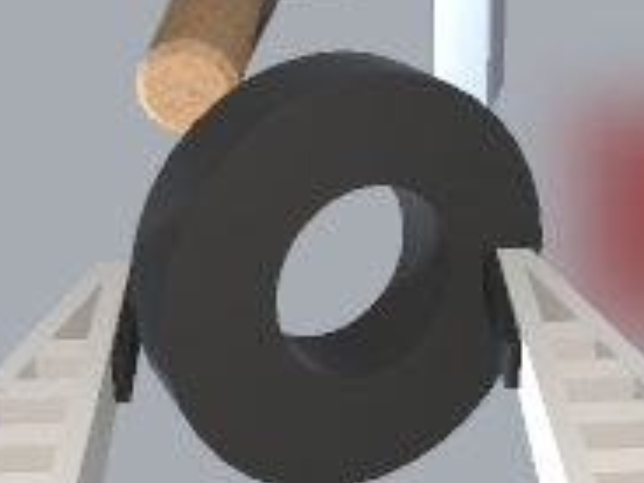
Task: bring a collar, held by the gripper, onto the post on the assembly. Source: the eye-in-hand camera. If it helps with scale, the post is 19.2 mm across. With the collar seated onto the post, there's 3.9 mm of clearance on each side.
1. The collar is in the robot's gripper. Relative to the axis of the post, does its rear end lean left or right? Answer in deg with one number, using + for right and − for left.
26

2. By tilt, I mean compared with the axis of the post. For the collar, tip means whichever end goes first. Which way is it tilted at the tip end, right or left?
left

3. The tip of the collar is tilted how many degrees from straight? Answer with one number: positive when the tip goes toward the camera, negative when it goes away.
-19°

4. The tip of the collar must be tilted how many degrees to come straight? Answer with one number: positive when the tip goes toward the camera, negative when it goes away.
+19°

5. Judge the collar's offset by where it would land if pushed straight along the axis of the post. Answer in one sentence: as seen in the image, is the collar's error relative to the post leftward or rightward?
Its error is rightward.

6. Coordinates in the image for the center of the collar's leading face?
[323, 246]

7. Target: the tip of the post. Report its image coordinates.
[186, 91]

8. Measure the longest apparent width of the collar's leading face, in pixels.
410 px

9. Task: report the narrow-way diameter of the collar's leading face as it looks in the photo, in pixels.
334 px

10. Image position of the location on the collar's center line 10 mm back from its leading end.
[355, 272]

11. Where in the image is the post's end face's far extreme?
[179, 127]

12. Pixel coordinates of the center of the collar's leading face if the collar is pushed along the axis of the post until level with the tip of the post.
[335, 101]

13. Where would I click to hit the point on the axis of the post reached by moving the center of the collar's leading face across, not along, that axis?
[137, 234]

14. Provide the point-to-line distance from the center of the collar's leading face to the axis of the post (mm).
27 mm
